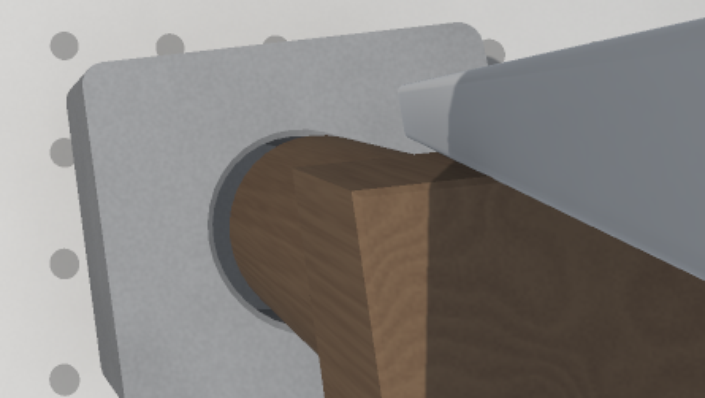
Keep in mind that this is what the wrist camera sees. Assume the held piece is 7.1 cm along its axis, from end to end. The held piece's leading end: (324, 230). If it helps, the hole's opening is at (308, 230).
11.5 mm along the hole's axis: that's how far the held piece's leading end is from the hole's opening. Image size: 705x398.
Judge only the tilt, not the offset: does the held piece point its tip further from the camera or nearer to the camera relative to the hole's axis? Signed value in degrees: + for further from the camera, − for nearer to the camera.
1
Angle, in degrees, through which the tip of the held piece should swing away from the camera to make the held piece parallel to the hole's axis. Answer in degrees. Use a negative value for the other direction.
-1
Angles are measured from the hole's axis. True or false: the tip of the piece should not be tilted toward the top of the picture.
True
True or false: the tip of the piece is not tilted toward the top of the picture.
False
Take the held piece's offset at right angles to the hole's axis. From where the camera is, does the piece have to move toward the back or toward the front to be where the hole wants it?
back
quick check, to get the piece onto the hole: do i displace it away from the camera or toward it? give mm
away from the camera, 1.2 mm
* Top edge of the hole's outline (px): (311, 136)
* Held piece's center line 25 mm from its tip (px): (385, 263)
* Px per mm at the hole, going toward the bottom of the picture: 6.7
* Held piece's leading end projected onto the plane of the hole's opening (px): (300, 227)
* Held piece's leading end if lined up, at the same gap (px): (333, 233)
